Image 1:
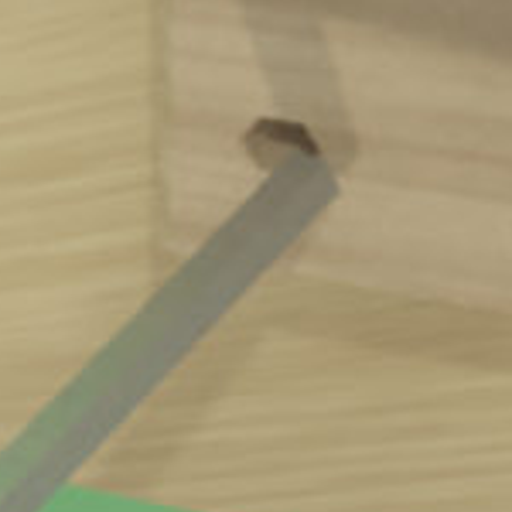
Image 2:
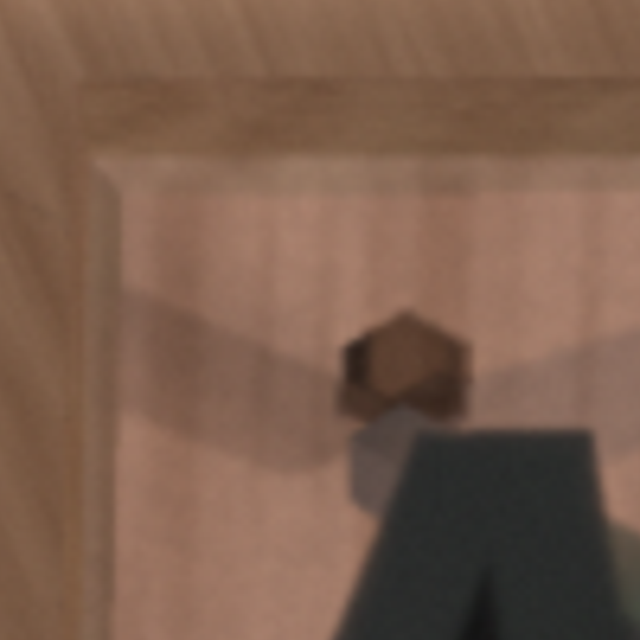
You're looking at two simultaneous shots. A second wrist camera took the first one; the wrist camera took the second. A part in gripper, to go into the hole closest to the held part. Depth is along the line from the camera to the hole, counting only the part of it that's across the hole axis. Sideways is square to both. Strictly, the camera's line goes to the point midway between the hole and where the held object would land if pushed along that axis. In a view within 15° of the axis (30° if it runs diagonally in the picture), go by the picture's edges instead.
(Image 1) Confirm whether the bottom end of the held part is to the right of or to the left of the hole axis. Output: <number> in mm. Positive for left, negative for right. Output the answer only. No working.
-3
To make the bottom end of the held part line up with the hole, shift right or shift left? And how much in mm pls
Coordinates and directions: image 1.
3 mm left
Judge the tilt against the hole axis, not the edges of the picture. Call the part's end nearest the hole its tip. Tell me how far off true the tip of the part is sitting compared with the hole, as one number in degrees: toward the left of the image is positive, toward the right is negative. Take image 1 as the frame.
-14°
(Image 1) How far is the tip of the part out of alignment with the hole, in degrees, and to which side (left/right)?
14 degrees, right
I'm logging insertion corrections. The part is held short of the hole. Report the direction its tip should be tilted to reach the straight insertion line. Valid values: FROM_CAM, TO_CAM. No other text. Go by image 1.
FROM_CAM
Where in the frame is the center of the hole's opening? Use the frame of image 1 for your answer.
[279, 149]
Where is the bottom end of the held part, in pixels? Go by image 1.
[310, 177]
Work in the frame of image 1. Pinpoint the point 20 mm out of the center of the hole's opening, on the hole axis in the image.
[186, 348]
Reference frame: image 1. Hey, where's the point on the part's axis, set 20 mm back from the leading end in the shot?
[138, 357]
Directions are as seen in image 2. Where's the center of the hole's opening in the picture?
[402, 381]
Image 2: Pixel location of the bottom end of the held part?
[401, 466]
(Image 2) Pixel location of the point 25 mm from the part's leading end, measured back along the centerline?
[497, 527]
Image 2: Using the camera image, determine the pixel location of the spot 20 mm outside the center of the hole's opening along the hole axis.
[474, 572]
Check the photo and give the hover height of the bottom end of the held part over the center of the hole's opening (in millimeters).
2
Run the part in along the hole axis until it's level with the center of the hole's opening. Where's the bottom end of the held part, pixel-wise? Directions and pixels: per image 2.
[395, 448]
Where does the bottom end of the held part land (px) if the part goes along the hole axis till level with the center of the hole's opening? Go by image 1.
[319, 158]
